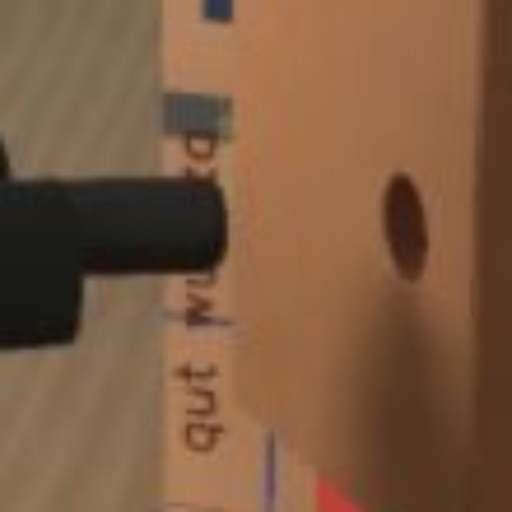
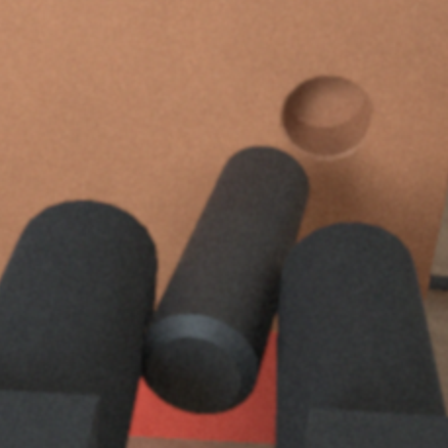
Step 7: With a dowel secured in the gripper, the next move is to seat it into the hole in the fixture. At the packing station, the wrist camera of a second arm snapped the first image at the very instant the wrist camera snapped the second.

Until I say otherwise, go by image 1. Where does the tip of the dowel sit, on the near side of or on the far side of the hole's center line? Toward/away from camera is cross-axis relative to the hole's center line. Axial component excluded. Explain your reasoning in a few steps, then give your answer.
Image 1: leading end at (221, 224), hole at (403, 230)
Image 2: leading end at (266, 180), hole at (327, 118)
Let g be the gap along the axis, d the offset away from image 1's camera, and s the offset downward in image 1
s ≈ -2.4 mm
In image 1 it looks 20.1 mm out along the axis: 0.93 g + 0.38 d = 20.1
In image 2 it looks -7.9 mm across the axis (right is positive): -1.0 d + 0.07 s = -7.9
Solving: g = 18.5 mm, d = 7.7 mm
Answer: Far side
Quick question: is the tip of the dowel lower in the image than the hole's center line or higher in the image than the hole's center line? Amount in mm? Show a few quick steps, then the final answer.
Leading end at (221, 224), hole at (403, 230)
Gap along the axis ≈ 18.5 mm
Pushed straight in, it lands at (376, 211)
Its miss has a component of 21.3 px toward the top of the picture
Scale that way ≈ 8.85 px/mm
Offset = 21.3 / 8.85 = 2.4 mm
Answer: Higher, 2.4 mm
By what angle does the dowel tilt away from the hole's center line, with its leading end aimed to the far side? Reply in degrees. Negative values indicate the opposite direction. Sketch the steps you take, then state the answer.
If it were straight, the dowel would be seen about 71° from end-on
It's seen about 80° from end-on
Its back end leans 80 - 71 = 9° to the far side, so its leading end points to the near side
Answer: -9
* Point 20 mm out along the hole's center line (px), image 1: (233, 245)
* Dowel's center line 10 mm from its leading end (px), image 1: (130, 226)
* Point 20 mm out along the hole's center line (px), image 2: (333, 194)
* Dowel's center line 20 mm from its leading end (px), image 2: (230, 277)
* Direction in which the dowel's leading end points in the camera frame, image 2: [0.10, -0.37, 0.92]
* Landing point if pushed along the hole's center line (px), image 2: (269, 111)
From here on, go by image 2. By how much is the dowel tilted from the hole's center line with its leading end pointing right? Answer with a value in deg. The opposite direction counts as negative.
9
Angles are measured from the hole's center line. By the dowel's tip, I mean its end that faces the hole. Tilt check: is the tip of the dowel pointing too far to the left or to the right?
right
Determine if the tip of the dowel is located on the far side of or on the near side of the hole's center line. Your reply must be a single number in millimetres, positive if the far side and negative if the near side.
-1.3
